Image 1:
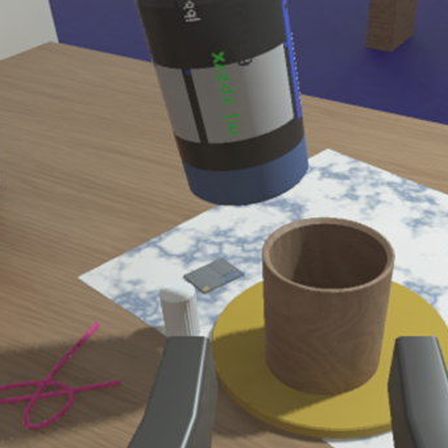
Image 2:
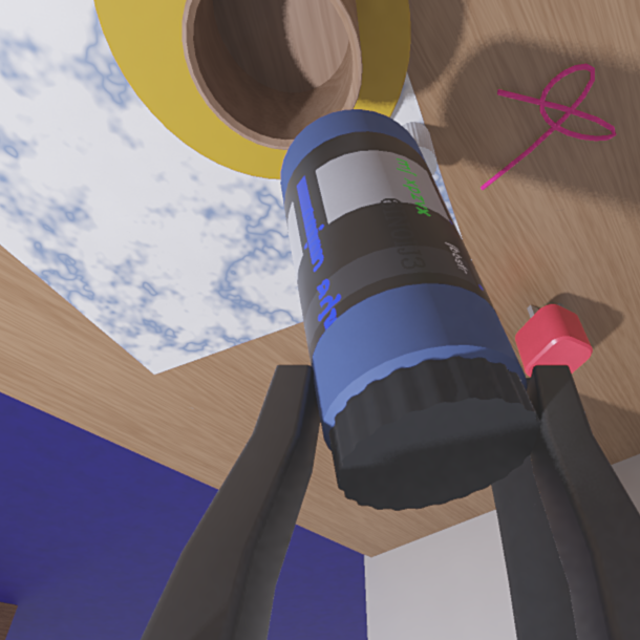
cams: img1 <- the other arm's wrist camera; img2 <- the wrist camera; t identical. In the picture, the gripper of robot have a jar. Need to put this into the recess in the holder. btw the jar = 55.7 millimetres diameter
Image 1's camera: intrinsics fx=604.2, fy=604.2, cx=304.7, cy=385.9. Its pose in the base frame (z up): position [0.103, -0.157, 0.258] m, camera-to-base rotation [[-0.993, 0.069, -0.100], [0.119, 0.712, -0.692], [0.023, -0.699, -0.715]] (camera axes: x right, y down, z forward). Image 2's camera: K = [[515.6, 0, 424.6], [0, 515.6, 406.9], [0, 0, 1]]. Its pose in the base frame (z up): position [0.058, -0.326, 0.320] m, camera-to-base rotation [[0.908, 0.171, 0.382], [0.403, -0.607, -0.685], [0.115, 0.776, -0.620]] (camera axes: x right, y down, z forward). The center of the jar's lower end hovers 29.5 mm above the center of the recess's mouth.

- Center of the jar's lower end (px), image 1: (249,176)
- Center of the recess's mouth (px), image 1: (328,251)
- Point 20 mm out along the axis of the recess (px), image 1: (330,213)
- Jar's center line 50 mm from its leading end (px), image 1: (224,59)
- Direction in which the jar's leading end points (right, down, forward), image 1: [0.13, 0.69, 0.72]
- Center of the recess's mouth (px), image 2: (275,62)
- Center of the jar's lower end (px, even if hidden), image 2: (354,182)
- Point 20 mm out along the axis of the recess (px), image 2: (271,83)
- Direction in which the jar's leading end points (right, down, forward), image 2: [-0.25, -0.80, 0.55]
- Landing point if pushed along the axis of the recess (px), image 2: (352,146)
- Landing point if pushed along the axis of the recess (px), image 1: (251,233)

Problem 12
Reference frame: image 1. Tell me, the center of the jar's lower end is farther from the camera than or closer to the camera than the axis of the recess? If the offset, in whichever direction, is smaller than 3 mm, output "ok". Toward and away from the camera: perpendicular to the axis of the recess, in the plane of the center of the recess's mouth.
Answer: Farther

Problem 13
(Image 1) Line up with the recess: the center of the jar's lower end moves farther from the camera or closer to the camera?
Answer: Closer

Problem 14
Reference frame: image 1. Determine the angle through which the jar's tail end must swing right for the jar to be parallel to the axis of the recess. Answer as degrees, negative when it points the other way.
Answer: 9

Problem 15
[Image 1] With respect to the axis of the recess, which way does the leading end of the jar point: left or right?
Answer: Right

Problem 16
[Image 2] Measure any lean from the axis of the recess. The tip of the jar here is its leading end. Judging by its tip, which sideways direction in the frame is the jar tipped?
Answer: Left

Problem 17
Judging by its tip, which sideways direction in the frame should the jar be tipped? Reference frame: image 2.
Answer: Right
